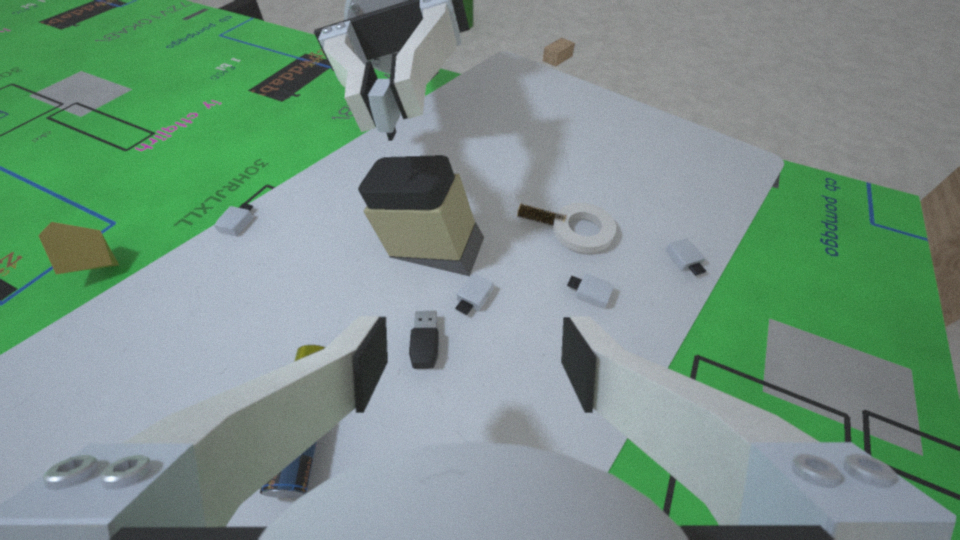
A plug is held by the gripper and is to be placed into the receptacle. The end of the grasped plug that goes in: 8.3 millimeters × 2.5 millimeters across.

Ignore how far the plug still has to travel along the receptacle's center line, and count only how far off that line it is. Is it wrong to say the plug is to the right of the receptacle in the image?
Yes
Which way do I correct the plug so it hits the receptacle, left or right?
right
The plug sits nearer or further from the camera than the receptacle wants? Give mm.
Nearer, 3.1 mm.
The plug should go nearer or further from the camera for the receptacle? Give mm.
Further, 3.1 mm.
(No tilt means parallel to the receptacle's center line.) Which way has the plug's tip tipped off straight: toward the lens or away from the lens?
Away from the lens, by 7°.
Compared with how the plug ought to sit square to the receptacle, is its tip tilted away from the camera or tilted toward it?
Away from the camera
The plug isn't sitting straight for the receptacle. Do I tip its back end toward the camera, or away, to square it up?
Away
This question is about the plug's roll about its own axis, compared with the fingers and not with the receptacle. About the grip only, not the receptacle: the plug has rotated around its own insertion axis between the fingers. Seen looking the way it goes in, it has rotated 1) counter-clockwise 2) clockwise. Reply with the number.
2
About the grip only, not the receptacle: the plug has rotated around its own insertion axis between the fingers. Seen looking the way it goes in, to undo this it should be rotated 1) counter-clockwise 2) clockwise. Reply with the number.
1
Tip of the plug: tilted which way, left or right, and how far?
8° to the left
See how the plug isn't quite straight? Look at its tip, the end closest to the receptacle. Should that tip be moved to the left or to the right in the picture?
Right
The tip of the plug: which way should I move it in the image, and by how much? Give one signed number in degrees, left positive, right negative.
-8°
